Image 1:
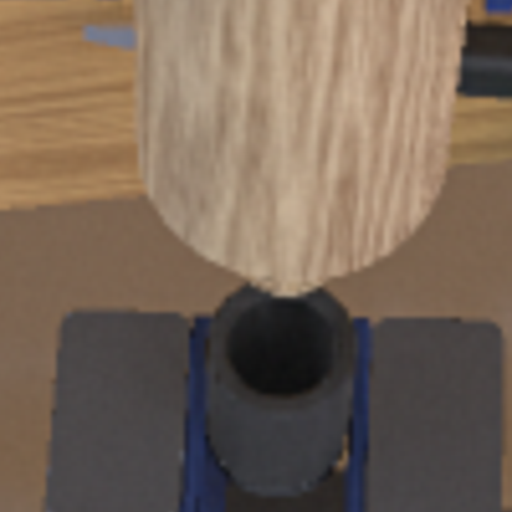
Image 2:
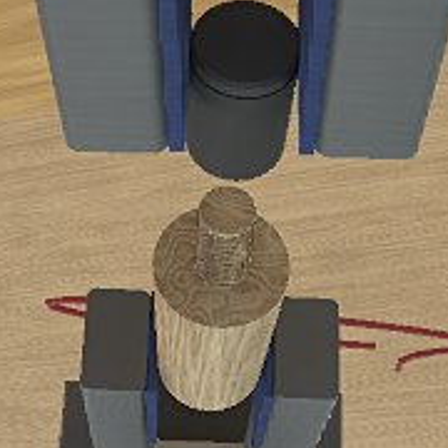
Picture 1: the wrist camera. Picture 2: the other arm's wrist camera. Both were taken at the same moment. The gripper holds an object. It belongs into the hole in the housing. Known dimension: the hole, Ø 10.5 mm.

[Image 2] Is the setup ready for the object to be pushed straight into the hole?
Yes. It's lined up and straight, so guide it straight in.
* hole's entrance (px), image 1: (281, 344)
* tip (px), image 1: (286, 246)
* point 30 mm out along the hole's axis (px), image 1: (288, 205)
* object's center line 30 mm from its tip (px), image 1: (295, 80)
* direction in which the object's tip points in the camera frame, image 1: [0.02, 0.44, 0.90]
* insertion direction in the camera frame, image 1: [0.02, 0.45, 0.89]
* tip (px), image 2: (227, 210)
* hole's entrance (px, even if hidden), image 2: (235, 139)
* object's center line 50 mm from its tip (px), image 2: (213, 328)
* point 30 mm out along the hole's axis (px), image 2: (224, 233)
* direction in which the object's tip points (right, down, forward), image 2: [0.04, -0.46, -0.88]
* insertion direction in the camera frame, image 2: [0.04, -0.46, -0.89]
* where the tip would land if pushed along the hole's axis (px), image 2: (235, 139)
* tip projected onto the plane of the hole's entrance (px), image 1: (281, 344)
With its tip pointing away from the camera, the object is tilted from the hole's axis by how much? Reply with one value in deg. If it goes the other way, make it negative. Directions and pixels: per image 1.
0
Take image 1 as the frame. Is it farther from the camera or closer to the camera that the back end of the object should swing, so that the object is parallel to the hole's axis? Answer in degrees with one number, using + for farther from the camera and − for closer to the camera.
0
